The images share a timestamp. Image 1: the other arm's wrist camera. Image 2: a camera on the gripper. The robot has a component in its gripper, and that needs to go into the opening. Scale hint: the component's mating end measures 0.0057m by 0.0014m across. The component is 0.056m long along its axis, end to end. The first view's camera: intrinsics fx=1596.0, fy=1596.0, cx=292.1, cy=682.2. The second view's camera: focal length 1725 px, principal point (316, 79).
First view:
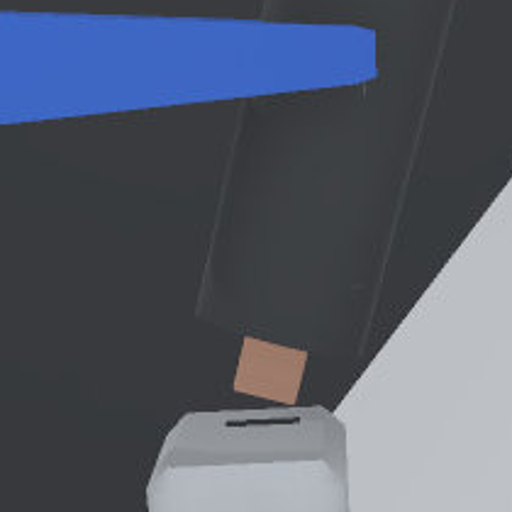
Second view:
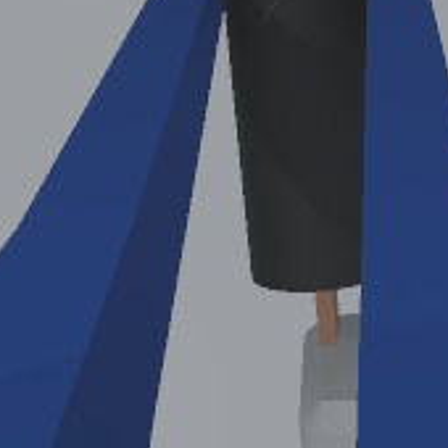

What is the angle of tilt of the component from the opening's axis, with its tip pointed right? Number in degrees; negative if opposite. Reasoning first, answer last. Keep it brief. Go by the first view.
Tip at (263, 396)
30 mm back along its center line: (349, 43)
If it were straight, that would be at (239, 32)
The difference has a component of 109.2 px right
At about 12.21 px/mm, that's 109.2 / 12.21 = 8.9 mm
Its back end leans asin(8.9 / 30) = 17° that way, so its tip points left
Final answer: -17

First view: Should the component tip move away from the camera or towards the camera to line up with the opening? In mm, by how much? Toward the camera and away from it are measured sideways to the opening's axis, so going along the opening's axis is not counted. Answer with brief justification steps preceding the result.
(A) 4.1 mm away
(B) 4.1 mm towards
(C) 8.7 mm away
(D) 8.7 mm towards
The first view: tip at (263, 396), opening at (262, 422)
The second view: tip at (330, 336), opening at (381, 348)
Let g be the gap along the axis, d the offset away from the first view's camera, and s the offset to the right in the first view
s ≈ 0.3 mm
In the first view it looks 2.3 mm out along the axis: 0.97 g + 0.24 d = 2.3
In the second view it looks -4.1 mm across the axis (right is positive): -1.0 d - 0.03 s = -4.1
Solving: g = 1.4 mm, d = 4.1 mm
Final answer: B

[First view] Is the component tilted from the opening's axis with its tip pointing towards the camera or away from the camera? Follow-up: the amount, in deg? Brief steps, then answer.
If it were straight, the component would be seen about 77° from end-on
It's seen about 79° from end-on
Its back end leans 79 - 77 = 2° away from the camera, so its tip points towards the camera
Final answer: Towards, 2 degrees

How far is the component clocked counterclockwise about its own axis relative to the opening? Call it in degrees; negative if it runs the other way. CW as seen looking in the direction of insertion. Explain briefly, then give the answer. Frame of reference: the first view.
Across its tip, its midline runs from (232, 388) to (294, 404)
Matched to the opening, that would run from (232, 388) to (294, 404)
So it's rolled about 0°
Final answer: 0
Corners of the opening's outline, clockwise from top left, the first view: (226, 420), (299, 417), (299, 423), (224, 427)
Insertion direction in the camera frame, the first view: [0.06, 0.92, 0.39]
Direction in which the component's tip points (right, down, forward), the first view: [-0.24, 0.90, 0.35]
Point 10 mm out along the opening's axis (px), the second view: (375, 240)
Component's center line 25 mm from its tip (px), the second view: (300, 30)
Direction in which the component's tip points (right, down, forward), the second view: [0.09, 0.99, 0.12]
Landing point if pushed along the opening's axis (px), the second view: (331, 349)
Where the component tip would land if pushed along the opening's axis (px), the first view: (264, 410)
